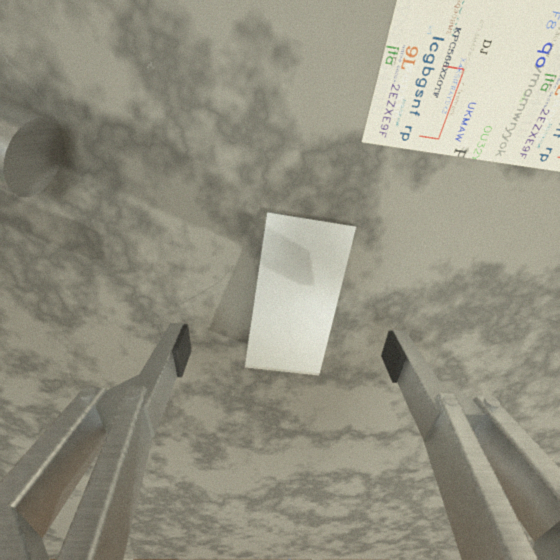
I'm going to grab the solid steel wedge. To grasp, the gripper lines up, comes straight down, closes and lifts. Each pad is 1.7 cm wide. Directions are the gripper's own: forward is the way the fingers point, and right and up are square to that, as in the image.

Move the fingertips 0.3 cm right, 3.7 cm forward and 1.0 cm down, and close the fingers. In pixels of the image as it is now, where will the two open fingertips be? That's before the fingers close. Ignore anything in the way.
(213, 309) and (366, 314)

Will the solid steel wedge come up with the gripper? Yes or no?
Yes

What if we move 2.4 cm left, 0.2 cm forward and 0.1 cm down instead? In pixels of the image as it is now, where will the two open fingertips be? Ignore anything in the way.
(142, 333) and (335, 339)

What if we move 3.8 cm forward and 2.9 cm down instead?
(210, 331) and (355, 336)

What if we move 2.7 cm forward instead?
(202, 304) and (369, 310)
